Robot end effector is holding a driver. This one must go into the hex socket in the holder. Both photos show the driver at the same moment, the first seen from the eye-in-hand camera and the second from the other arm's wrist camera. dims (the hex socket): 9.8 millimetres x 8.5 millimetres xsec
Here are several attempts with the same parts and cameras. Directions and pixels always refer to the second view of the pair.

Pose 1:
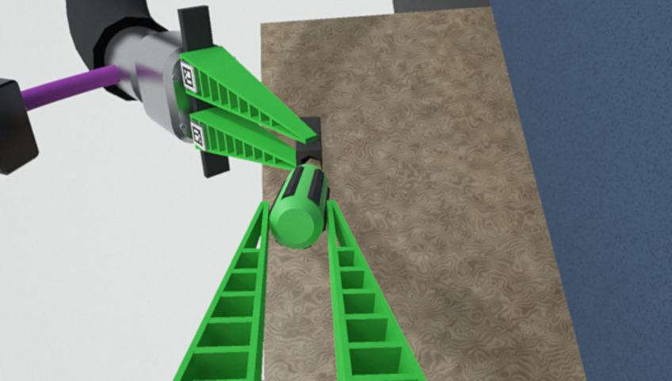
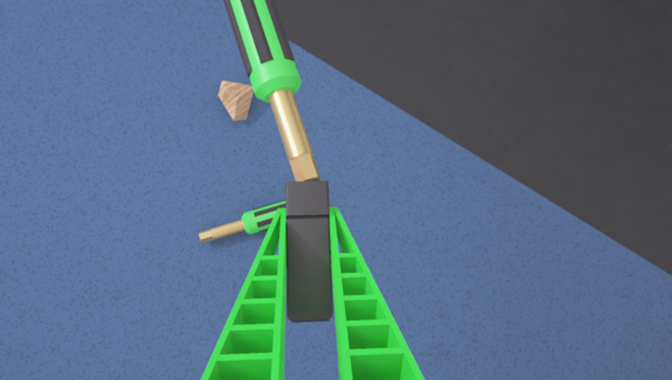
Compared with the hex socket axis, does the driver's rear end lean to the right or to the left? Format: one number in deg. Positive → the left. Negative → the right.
+16
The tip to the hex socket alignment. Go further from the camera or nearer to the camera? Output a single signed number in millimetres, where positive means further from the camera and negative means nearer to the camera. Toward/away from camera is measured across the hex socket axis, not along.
-2
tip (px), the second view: [309, 183]

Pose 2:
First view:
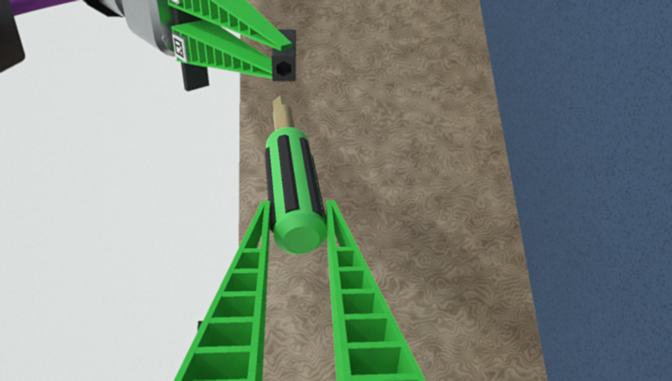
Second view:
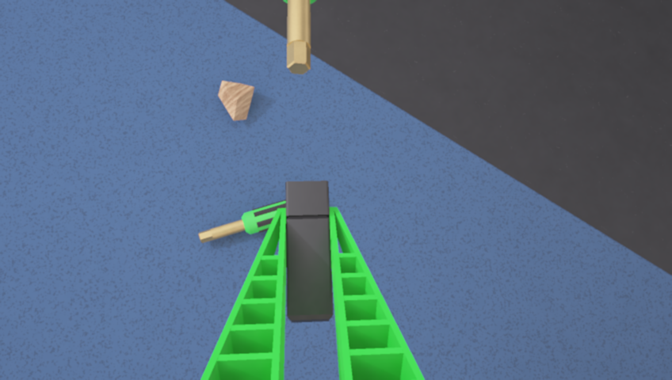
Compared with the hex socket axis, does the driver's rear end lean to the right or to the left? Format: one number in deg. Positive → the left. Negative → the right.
-1
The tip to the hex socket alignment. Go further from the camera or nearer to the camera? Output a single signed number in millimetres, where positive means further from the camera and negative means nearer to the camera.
0
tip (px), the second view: [298, 68]
